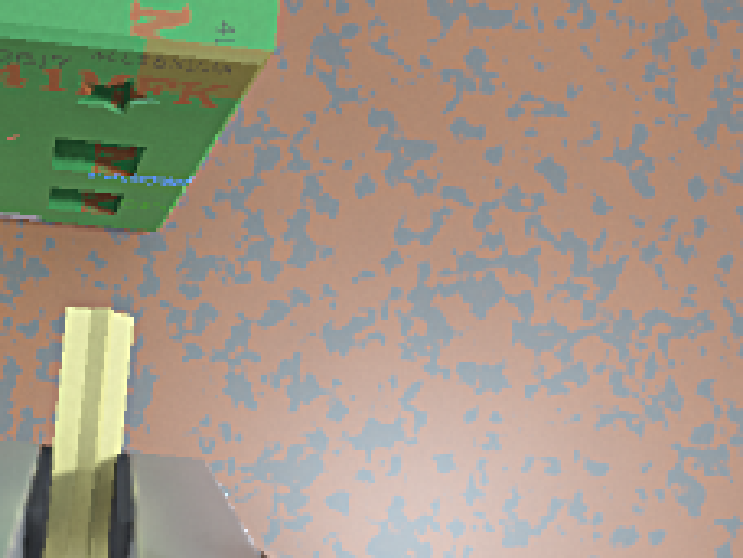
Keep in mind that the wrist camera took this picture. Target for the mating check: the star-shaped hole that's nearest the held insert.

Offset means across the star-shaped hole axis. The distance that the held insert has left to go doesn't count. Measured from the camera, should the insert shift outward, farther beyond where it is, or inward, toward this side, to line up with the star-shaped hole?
Outward
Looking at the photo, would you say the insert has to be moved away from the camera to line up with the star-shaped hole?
Yes
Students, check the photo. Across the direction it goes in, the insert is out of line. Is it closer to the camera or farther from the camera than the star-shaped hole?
Closer
